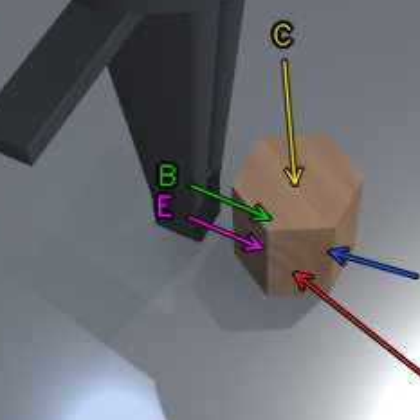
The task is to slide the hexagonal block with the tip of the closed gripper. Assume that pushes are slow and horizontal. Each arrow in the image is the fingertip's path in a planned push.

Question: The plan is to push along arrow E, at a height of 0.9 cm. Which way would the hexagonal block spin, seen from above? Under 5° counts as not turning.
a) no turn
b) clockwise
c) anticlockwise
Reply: c
